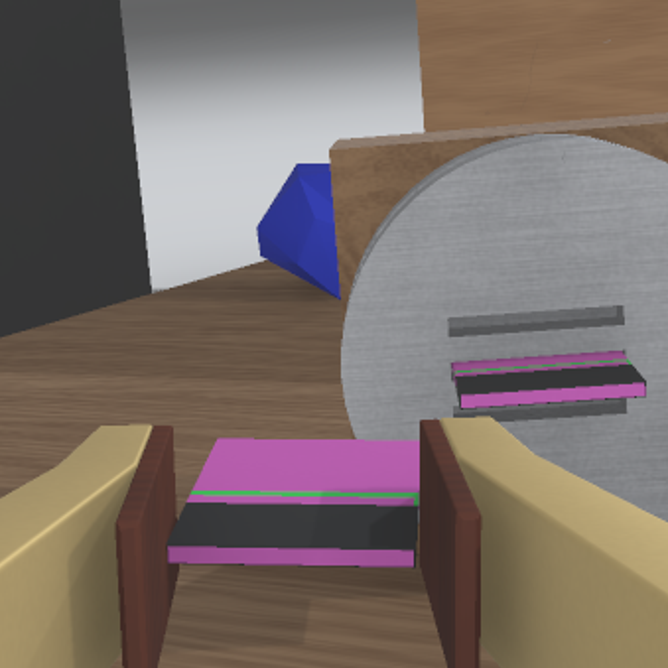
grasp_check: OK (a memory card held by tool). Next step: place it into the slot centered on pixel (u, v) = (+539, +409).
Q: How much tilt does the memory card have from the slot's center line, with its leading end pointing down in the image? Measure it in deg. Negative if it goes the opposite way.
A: -4

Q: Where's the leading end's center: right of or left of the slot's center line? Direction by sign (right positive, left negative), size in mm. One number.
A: -29.7

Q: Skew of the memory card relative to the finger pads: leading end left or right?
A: Right

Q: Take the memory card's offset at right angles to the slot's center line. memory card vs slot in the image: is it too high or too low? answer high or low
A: high

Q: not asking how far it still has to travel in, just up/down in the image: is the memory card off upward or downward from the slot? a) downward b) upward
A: b

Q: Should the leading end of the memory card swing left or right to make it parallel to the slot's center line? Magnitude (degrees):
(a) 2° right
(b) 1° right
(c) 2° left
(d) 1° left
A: c

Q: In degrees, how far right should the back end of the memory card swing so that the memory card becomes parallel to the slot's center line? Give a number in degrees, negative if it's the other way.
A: 2

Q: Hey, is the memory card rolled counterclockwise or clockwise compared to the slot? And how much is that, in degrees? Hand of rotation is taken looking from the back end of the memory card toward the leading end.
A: 4° clockwise

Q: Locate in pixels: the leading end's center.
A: (319, 447)

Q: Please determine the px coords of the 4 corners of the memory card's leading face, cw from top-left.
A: (217, 438), (422, 439), (422, 456), (218, 454)

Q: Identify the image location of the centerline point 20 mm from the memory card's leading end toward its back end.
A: (302, 510)

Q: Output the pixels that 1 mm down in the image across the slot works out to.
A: 6.8

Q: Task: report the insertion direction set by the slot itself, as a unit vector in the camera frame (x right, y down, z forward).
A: [0.05, -0.24, 0.97]

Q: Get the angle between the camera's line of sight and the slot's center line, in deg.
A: 15

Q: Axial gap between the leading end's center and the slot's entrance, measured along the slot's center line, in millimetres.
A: Hard to tell from nearly end-on: probably 31 to 53 mm. A look from the side would help.

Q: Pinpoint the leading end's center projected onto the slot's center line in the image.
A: (573, 486)

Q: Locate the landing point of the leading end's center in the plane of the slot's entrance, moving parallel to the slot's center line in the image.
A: (333, 377)

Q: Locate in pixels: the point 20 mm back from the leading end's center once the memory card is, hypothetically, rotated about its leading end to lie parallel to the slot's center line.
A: (310, 496)
